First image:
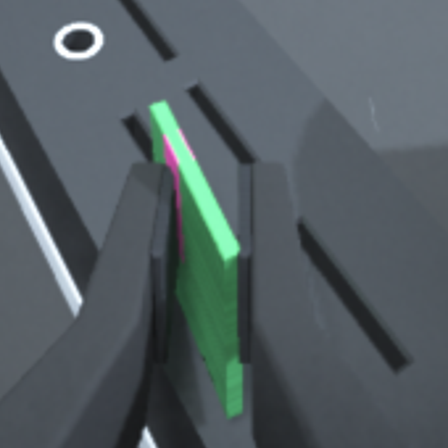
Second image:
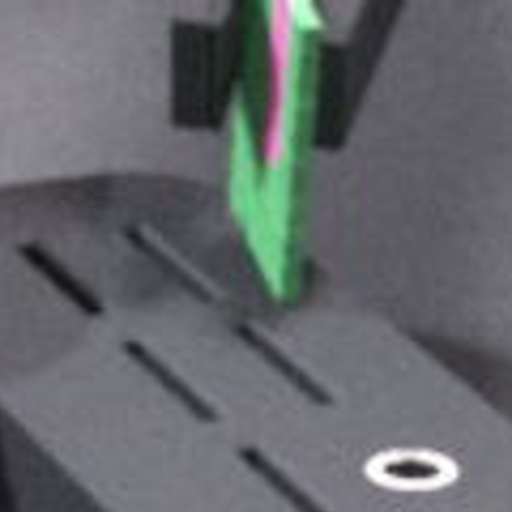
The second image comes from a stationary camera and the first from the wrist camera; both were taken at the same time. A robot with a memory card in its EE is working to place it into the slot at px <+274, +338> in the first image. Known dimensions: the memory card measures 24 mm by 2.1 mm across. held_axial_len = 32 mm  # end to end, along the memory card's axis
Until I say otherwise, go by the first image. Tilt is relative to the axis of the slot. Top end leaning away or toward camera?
away

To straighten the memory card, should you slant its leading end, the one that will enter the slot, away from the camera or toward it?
away

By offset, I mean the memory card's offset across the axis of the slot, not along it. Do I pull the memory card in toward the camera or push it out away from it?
Push it out away from the camera, 1.5 mm.

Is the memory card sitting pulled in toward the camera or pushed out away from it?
Pulled in toward the camera, 1.5 mm.

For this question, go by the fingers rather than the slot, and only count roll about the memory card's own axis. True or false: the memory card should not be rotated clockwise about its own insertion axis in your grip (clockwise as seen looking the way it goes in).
False

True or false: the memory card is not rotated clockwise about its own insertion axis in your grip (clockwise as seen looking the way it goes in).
True

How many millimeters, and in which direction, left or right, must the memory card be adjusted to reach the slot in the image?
10.3 mm, right

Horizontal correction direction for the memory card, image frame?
right

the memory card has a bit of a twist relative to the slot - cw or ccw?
cw

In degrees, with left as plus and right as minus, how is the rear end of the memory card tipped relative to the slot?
+5°
